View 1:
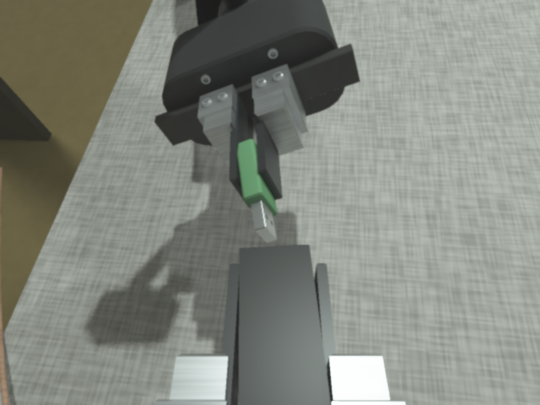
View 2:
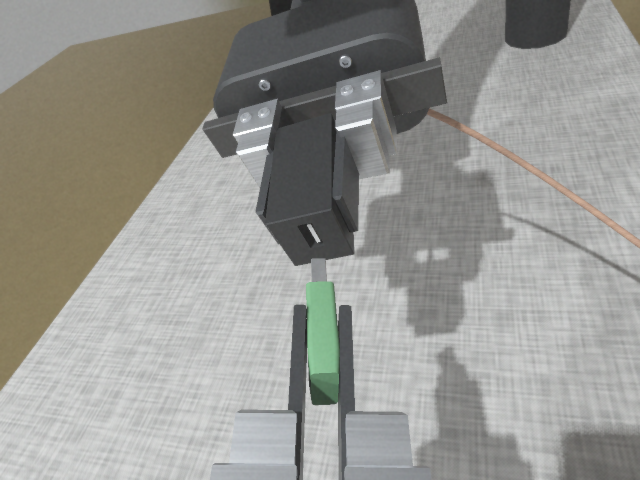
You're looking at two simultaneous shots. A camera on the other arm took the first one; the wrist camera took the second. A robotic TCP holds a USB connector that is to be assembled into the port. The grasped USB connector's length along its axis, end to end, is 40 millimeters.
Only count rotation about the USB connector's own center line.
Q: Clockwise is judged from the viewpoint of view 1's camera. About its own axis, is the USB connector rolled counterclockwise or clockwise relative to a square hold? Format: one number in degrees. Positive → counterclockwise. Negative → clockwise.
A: -0.2
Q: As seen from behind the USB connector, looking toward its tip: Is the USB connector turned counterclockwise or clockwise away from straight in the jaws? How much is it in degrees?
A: Counterclockwise, 0.2°
